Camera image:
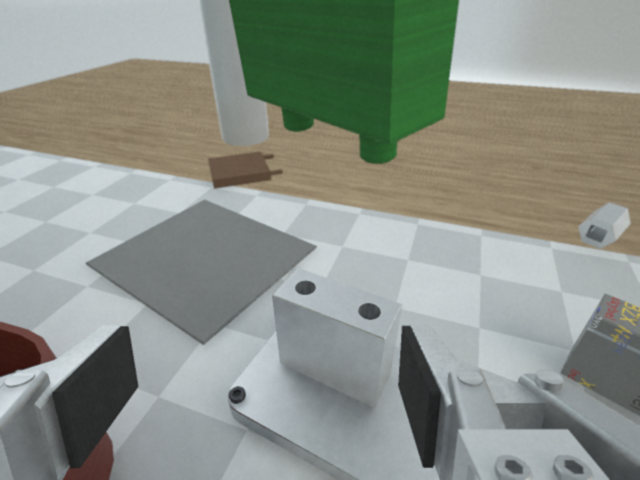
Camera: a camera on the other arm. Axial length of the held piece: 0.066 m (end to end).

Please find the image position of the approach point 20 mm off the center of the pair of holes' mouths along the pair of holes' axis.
[337, 257]
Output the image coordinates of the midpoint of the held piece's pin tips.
[334, 140]
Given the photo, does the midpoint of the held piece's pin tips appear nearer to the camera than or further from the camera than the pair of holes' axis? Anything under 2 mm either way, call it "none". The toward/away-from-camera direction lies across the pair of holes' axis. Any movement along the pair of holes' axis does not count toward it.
nearer
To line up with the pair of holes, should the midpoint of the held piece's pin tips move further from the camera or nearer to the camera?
further
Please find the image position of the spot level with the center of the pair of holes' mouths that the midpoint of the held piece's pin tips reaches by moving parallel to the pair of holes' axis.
[332, 336]
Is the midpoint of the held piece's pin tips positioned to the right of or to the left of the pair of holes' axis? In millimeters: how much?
left, 1.3 mm
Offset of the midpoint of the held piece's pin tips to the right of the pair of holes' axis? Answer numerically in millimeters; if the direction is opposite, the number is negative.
-1.3
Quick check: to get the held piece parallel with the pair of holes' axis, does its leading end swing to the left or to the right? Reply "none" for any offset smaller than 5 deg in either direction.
none
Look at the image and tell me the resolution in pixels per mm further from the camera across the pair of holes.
1.9
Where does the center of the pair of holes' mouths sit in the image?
[336, 299]
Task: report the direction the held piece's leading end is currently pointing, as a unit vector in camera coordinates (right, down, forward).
[0.08, 0.79, 0.61]
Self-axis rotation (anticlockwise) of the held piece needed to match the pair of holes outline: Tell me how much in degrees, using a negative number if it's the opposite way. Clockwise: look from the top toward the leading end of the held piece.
22
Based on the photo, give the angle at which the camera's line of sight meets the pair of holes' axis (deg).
45 deg
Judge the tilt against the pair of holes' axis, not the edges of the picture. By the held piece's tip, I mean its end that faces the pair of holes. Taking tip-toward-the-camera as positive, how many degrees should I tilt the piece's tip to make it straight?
2 degrees
